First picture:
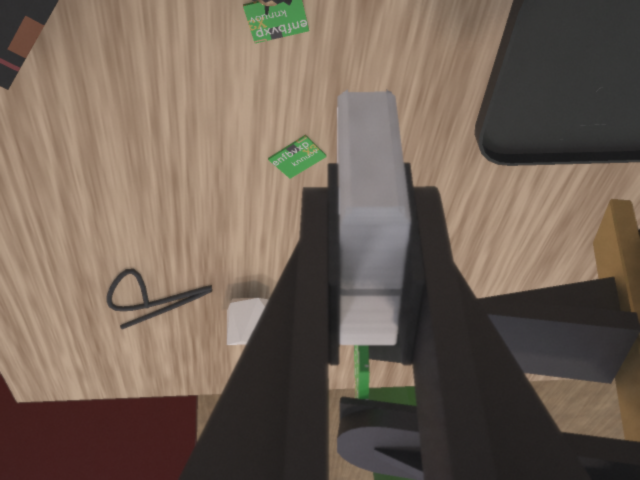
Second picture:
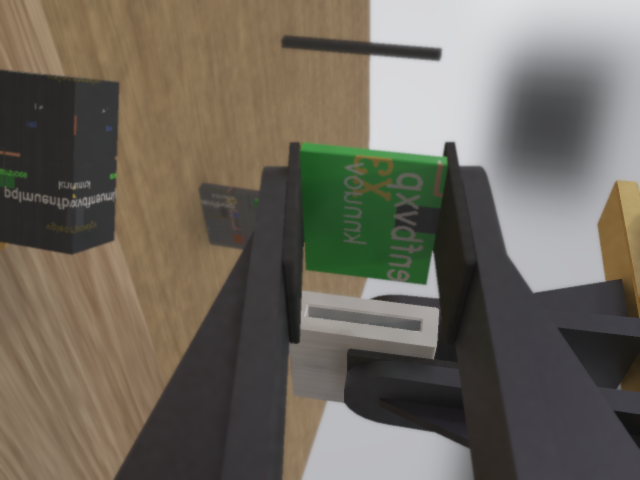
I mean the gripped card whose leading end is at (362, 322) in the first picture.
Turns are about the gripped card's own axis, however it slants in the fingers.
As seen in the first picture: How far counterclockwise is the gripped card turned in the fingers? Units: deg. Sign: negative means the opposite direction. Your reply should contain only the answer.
9
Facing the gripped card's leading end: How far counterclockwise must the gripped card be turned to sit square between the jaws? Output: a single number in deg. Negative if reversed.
-9
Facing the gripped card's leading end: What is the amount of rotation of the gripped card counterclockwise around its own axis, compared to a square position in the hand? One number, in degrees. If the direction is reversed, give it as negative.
9
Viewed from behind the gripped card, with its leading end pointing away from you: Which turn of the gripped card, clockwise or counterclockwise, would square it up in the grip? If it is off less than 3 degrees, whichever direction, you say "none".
Counterclockwise
